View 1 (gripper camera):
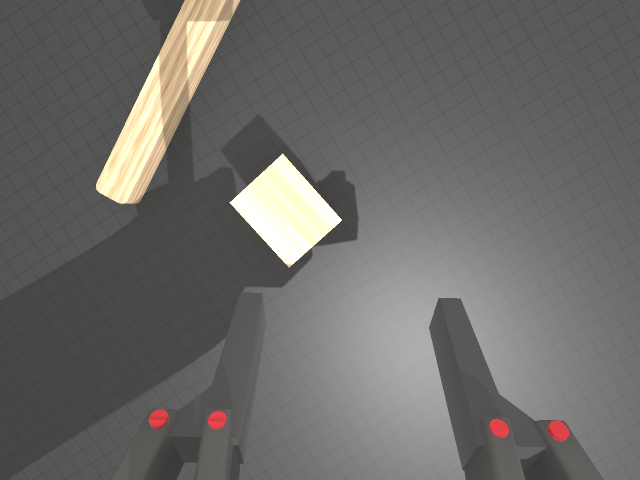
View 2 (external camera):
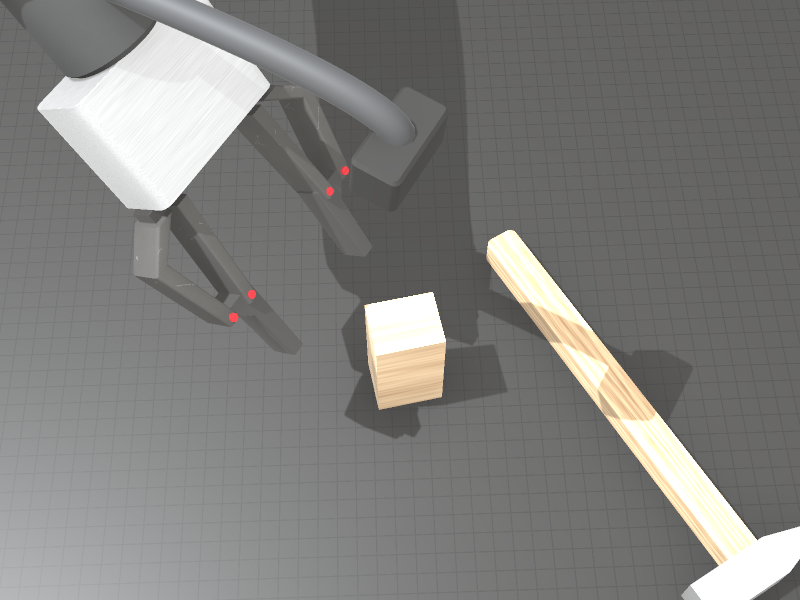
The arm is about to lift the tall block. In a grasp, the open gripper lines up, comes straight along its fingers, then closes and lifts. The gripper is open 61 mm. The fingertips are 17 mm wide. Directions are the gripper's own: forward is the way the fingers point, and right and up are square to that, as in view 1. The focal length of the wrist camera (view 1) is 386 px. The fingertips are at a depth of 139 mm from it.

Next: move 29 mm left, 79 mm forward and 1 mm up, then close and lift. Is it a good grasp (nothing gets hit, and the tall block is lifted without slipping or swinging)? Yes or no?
Yes
